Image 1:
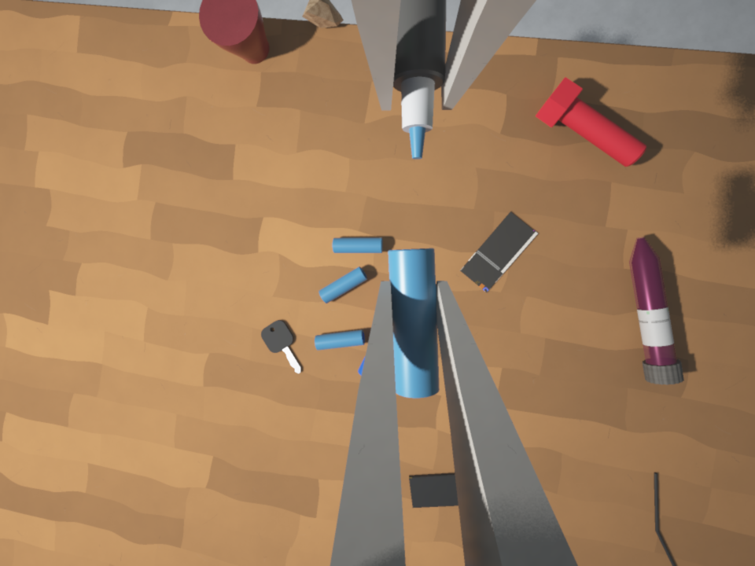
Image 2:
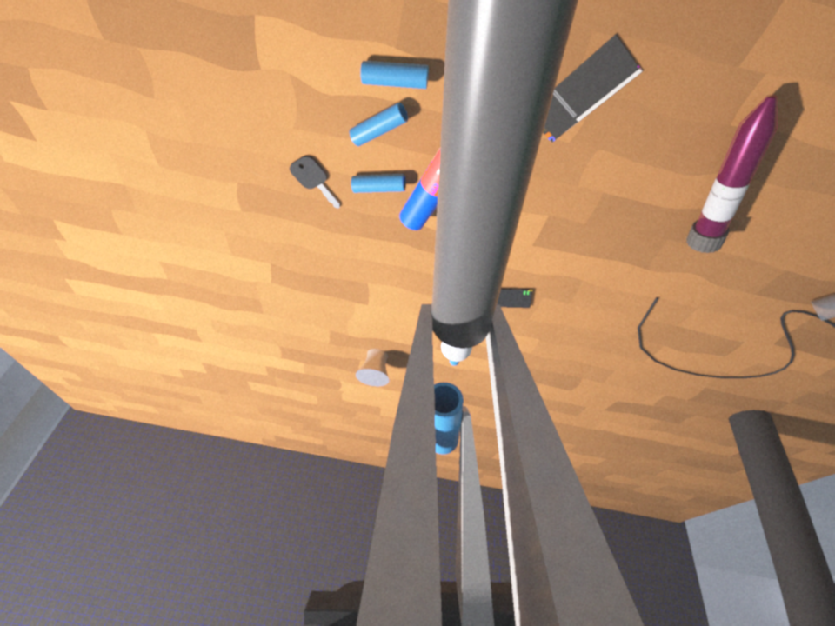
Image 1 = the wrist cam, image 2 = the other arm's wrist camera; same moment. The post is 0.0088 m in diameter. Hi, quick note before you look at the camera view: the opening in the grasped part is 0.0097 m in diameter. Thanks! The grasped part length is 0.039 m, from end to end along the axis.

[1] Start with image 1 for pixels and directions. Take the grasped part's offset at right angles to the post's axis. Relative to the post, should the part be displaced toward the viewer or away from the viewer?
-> Away from the viewer

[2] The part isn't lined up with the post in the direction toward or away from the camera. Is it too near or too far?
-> Too near

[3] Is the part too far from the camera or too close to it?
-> Too close to the camera, by 1 mm.

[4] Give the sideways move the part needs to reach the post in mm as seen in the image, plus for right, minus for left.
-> +1 mm

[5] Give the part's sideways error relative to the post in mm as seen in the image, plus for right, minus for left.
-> -1 mm

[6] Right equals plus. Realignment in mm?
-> 1 mm

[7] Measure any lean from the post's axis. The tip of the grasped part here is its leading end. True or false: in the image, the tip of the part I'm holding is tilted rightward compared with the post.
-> False

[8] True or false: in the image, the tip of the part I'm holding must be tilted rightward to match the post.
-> True

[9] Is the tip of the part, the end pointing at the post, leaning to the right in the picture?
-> No
